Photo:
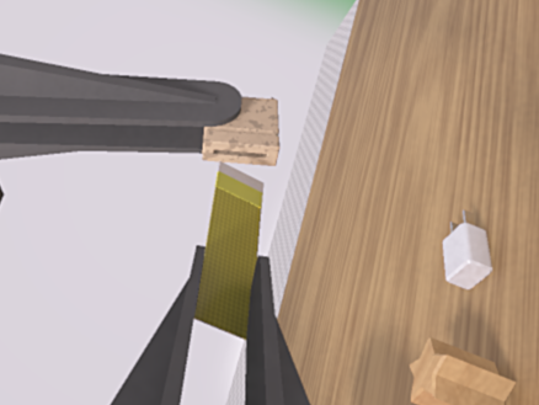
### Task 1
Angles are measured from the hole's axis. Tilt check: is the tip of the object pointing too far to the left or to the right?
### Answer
right

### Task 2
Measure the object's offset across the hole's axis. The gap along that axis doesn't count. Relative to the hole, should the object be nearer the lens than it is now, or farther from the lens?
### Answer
Farther

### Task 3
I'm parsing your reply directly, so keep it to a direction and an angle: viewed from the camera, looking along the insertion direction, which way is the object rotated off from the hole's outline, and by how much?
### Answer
clockwise 26°

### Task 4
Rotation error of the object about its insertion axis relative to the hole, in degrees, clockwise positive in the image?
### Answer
+26

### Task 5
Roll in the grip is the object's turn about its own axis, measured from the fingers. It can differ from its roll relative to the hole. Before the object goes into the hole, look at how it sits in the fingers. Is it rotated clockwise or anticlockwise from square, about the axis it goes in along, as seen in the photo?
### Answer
It's rotated clockwise from square.

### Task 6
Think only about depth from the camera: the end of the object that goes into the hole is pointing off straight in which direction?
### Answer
Away from the camera

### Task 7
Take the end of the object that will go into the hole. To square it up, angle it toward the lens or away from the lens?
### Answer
Toward the lens

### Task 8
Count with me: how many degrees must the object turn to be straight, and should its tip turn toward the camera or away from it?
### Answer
3 degrees, toward the camera.
